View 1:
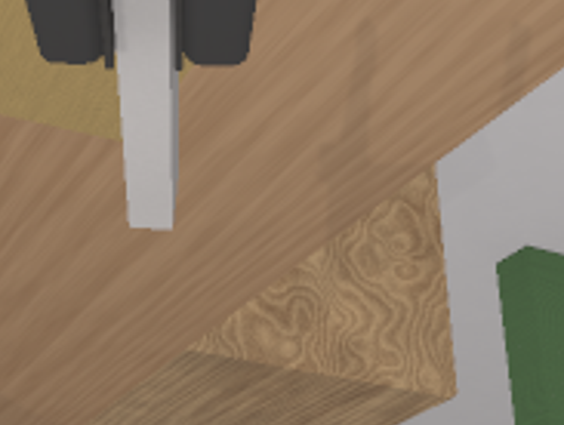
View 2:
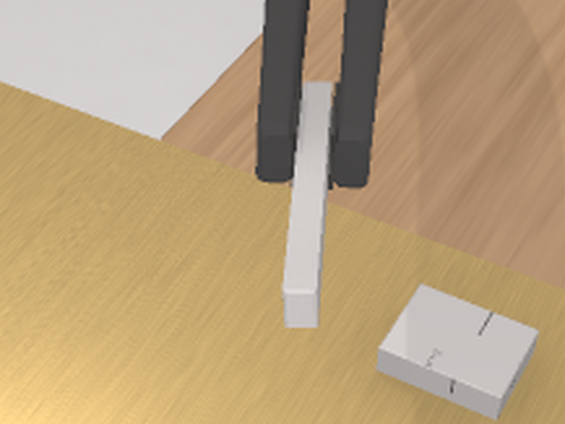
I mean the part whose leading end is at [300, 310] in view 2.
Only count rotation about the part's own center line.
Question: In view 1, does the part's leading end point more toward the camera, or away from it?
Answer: Away
